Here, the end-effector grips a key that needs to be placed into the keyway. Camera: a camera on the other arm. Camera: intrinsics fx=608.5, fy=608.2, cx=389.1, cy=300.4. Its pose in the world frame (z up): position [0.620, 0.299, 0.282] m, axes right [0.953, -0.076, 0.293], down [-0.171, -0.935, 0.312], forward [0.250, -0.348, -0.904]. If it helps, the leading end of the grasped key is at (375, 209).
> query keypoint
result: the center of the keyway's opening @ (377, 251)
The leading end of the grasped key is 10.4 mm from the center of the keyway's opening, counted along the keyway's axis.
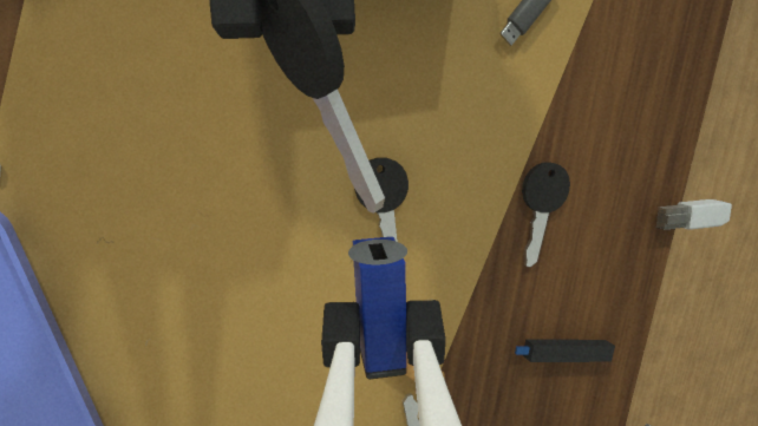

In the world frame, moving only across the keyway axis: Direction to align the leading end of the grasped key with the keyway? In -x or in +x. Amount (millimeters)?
0.3 mm -x
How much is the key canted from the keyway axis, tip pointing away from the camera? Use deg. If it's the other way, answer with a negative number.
3
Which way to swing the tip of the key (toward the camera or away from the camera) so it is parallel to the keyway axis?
toward
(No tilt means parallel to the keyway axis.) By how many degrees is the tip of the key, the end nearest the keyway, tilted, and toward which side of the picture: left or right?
20° to the right
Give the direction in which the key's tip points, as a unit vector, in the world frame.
[0.35, -0.93, -0.11]
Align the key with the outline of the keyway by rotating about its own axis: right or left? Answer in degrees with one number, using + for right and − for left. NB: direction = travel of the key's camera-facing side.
-25
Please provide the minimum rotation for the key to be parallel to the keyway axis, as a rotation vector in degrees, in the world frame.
[3, 4, -20]
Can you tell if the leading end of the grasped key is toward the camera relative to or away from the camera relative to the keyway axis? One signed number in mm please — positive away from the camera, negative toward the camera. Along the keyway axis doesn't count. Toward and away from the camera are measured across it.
1.9
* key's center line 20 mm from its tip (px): (341, 133)
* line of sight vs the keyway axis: 65°
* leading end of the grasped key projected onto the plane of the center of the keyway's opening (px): (377, 248)
